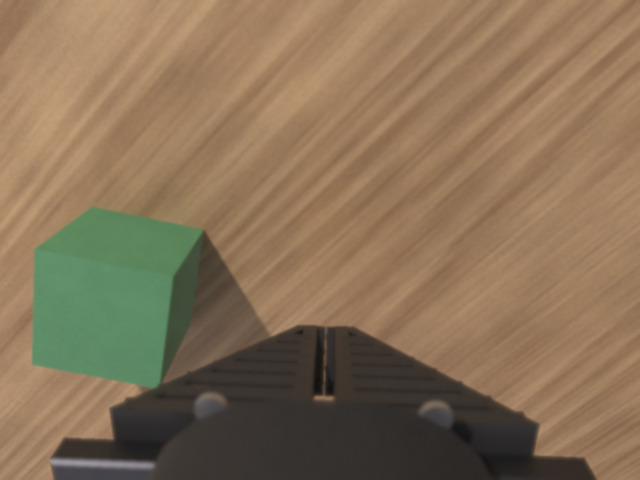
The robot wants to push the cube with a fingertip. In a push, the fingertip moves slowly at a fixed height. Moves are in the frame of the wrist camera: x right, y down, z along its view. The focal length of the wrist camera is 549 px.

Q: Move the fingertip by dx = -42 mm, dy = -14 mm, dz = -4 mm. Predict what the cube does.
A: It slides, and turns counterclockwise by about 10° (seen from above).
